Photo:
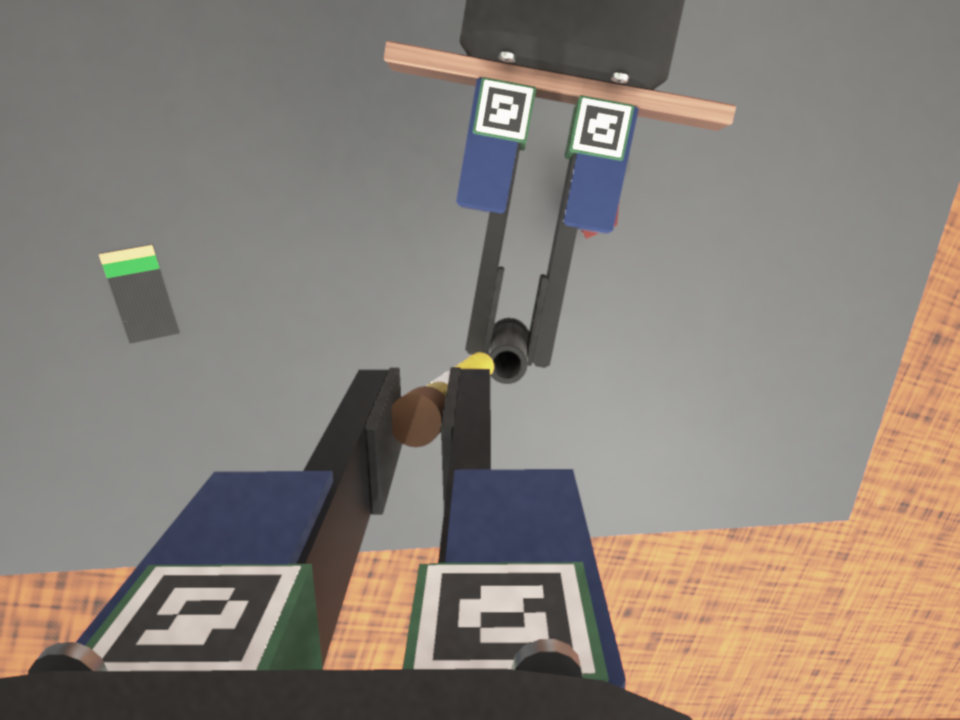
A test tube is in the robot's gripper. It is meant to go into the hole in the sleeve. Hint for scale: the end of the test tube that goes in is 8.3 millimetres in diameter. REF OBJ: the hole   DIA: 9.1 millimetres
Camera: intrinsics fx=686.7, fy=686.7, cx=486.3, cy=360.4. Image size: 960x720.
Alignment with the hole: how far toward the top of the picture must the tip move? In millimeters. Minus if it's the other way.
-1.5
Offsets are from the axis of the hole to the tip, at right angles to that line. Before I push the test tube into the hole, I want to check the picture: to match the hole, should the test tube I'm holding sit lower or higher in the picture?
lower
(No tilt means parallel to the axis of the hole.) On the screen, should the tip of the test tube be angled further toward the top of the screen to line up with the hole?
Yes
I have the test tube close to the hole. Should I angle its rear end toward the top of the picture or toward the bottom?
Bottom
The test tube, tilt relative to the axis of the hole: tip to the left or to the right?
right
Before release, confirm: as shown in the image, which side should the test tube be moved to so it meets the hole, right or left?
Right
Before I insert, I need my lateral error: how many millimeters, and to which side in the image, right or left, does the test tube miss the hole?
7.9 mm, left
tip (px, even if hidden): (480, 365)
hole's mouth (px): (507, 364)
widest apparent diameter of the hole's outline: 29 px
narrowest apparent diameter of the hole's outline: 28 px
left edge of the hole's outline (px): (492, 364)
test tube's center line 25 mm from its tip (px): (466, 377)
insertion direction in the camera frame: [0.05, -0.24, 0.97]
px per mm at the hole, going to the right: 3.2
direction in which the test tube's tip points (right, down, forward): [0.14, -0.12, 0.98]
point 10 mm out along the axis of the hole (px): (506, 372)
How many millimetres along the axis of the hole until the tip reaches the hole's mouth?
Unclear from nearly end-on: about 0 to 21 mm. A side view would settle it.
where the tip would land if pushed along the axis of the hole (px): (481, 359)
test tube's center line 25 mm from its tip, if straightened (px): (474, 388)
